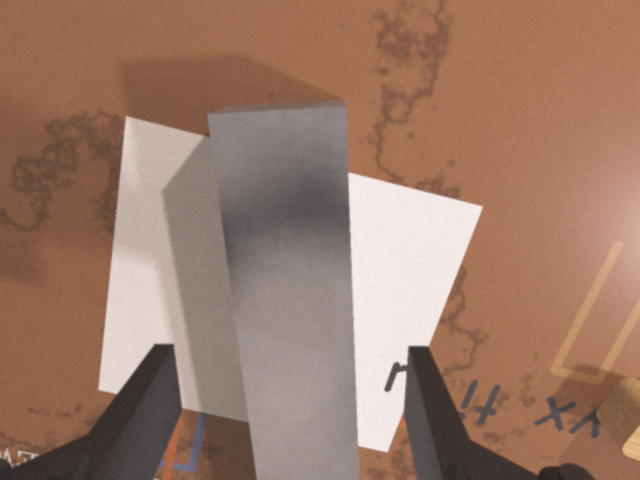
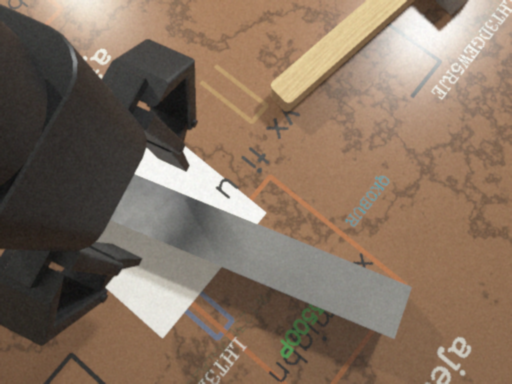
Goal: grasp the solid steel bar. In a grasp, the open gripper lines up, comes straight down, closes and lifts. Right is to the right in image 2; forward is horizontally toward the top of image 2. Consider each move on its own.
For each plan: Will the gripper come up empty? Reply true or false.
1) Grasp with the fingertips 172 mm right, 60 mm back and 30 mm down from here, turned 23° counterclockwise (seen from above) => true
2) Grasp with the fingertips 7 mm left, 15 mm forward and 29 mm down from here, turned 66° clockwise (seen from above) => true
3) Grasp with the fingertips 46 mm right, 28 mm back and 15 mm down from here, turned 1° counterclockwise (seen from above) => true
